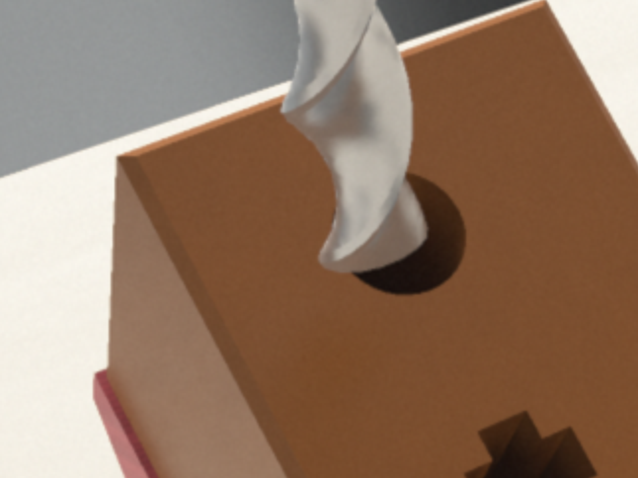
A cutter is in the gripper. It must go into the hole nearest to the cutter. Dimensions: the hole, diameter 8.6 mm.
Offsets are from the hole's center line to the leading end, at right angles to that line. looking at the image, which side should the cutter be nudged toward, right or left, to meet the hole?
right
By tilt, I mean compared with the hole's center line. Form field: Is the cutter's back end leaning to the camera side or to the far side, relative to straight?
The back end leans 4° to the camera side.
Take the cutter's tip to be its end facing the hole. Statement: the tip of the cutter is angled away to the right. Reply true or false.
true
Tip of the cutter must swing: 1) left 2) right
1
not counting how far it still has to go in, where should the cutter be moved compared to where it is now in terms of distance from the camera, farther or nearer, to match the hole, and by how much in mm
farther, 5.3 mm
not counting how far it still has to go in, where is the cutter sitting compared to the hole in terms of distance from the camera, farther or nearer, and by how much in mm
nearer, 5.3 mm
